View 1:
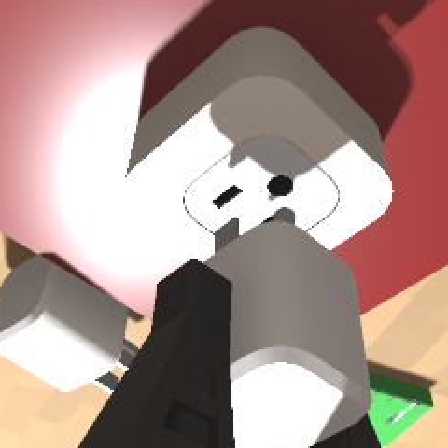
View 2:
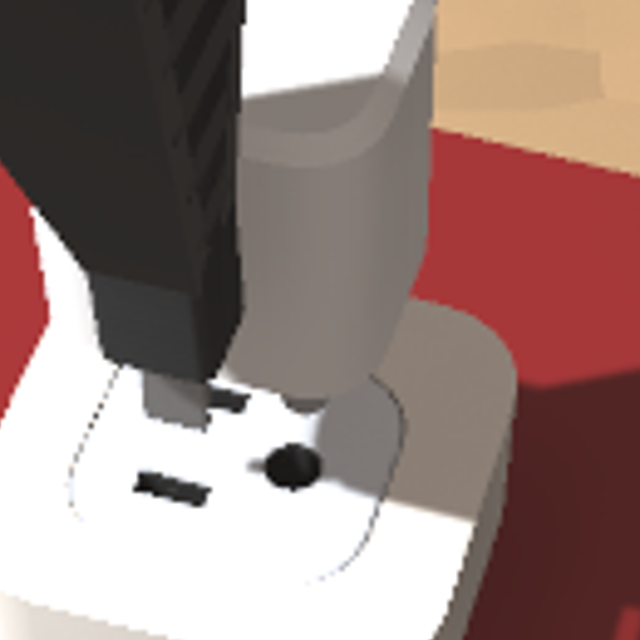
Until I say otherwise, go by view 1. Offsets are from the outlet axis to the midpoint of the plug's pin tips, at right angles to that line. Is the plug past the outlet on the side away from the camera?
No
